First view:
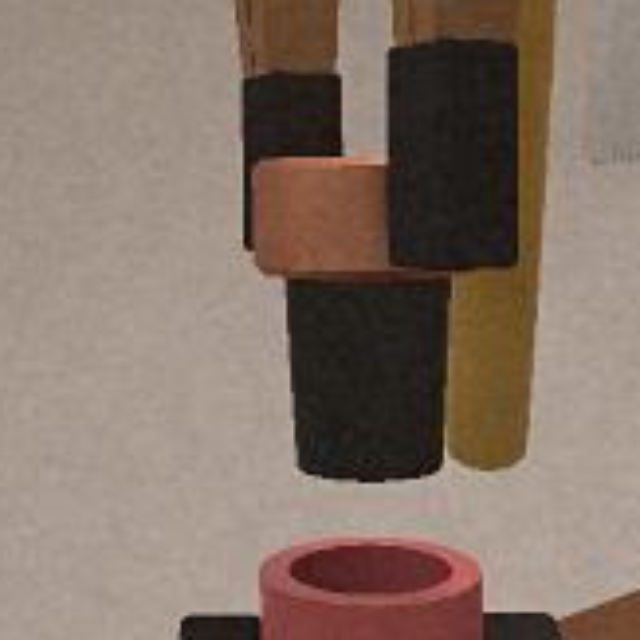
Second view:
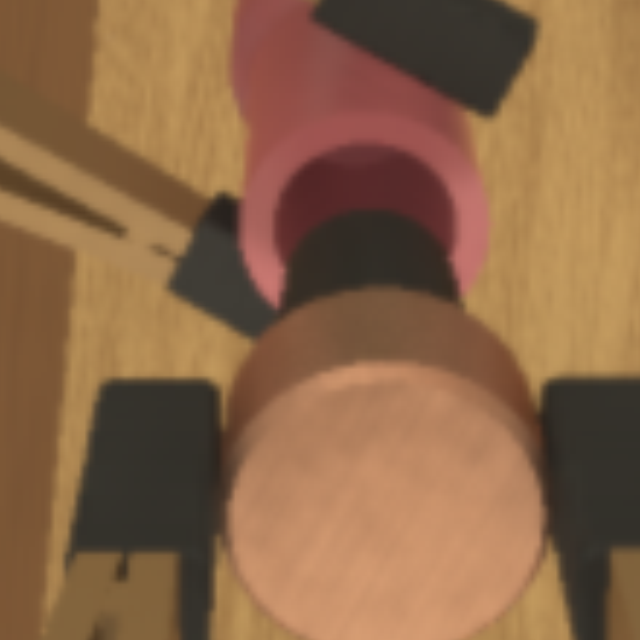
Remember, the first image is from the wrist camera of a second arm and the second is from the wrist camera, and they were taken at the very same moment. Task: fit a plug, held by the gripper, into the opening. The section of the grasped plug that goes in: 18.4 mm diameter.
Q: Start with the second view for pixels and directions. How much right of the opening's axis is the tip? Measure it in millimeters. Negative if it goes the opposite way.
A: 0.0
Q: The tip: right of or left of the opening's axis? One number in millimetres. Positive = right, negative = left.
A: 0.0
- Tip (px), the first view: [369, 464]
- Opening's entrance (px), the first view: [370, 568]
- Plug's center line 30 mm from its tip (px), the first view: [366, 200]
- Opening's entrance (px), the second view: [365, 228]
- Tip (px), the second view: [369, 288]
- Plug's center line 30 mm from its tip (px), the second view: [383, 483]
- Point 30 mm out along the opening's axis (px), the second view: [377, 397]
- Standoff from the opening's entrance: 11.9 mm
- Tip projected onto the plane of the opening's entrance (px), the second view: [365, 228]
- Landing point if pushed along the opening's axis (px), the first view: [370, 568]
